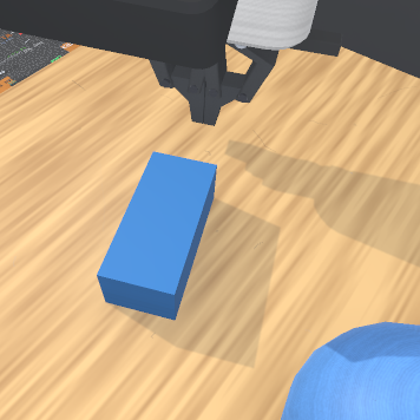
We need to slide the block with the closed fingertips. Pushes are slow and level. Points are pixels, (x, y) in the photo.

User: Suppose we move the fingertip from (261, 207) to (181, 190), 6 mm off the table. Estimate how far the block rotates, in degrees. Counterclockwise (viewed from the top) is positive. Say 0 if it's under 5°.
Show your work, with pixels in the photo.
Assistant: In the photo, it goes mostly left.
The center of mass is at (163, 230). Projected to the push's height, it's at (163, 238).
The push's line passes above the center of mass.
Pushing left, above the center of mass, turns it counterclockwise.
Answer: 42
